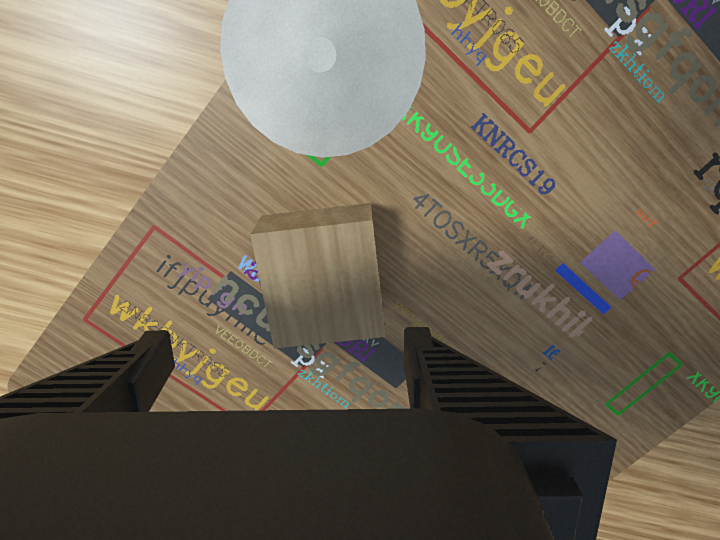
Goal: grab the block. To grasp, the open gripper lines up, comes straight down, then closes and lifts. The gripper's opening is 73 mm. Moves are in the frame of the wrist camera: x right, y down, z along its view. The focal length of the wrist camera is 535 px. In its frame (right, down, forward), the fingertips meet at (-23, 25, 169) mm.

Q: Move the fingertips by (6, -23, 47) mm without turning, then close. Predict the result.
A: It's held firmly, and lifts cleanly.

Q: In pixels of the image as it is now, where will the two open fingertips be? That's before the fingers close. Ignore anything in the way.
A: (227, 274) and (407, 271)

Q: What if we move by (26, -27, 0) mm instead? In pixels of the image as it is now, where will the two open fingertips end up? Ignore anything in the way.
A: (256, 264) and (487, 261)

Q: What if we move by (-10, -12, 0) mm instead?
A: (140, 312) and (370, 309)

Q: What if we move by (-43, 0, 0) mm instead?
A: (36, 348) and (267, 346)

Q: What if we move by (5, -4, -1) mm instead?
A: (187, 336) and (420, 333)

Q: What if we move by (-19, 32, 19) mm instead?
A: (138, 431) and (345, 428)

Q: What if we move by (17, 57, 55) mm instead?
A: (259, 466) and (433, 464)
